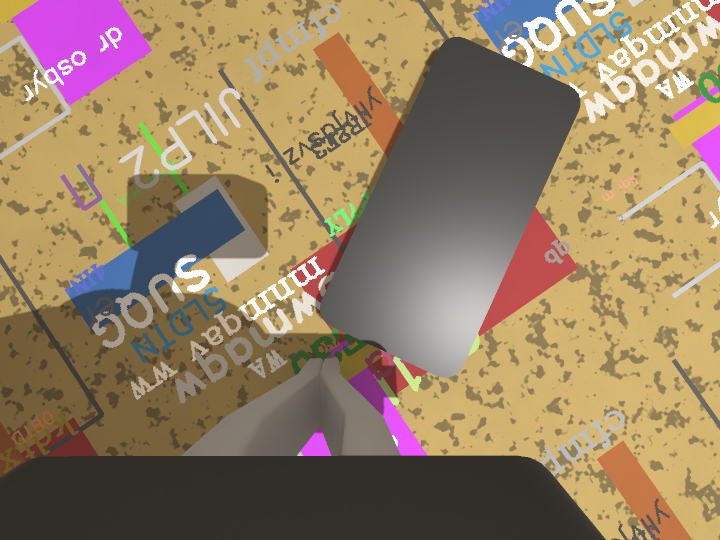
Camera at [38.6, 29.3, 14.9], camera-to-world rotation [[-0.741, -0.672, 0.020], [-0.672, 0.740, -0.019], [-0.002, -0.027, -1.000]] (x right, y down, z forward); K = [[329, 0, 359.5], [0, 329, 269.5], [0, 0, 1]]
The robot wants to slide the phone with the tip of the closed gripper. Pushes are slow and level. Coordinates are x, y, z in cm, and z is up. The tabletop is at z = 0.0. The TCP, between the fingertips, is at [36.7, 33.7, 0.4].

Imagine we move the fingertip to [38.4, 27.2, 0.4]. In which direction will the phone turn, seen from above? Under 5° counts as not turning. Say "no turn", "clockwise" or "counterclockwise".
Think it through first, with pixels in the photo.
The push goes from [324, 383] to [394, 246].
In the photo, it goes mostly up.
The center of mass is at [448, 206].
The push's line passes left of the center of mass.
Pushing up, left of the center of mass, turns it clockwise.
Answer: clockwise

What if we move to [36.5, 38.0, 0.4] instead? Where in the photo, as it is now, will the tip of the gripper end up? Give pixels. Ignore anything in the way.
[261, 460]

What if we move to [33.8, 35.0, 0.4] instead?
[351, 451]

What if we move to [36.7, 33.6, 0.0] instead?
[326, 379]
